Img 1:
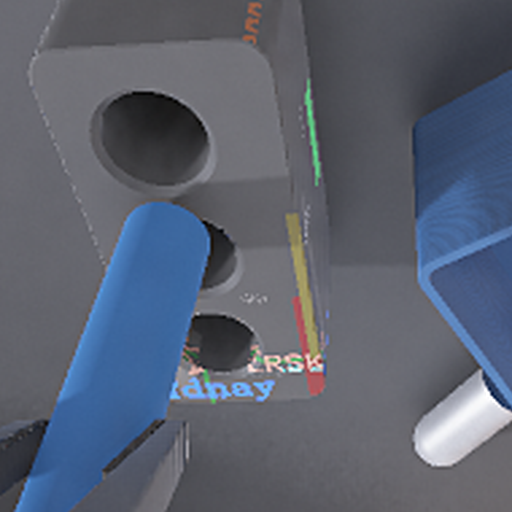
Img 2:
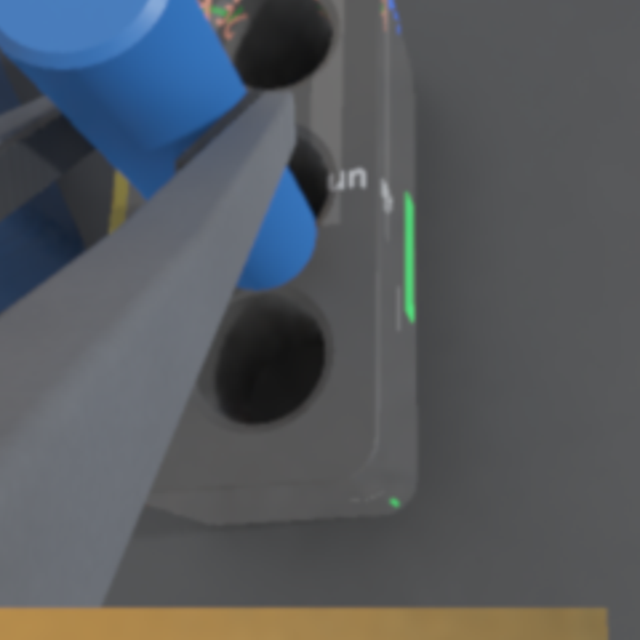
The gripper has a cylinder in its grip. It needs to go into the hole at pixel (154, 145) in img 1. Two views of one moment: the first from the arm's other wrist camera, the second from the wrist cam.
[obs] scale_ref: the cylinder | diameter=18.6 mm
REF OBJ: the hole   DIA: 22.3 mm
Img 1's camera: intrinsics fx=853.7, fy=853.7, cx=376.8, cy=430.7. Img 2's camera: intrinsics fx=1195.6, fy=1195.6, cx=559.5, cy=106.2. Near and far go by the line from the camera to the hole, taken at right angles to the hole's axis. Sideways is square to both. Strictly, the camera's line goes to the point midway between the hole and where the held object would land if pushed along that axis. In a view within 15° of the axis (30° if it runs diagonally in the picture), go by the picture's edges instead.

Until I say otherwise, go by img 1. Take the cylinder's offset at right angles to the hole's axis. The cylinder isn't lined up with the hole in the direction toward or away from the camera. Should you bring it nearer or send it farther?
Nearer

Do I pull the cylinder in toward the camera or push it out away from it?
Pull it in toward the camera, 17.7 mm.

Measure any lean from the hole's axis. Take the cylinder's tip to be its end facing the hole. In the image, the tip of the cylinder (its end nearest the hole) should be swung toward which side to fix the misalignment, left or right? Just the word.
left

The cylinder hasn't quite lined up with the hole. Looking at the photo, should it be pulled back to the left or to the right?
It should be pulled back to the left.

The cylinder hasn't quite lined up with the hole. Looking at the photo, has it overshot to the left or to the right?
It has overshot to the right.
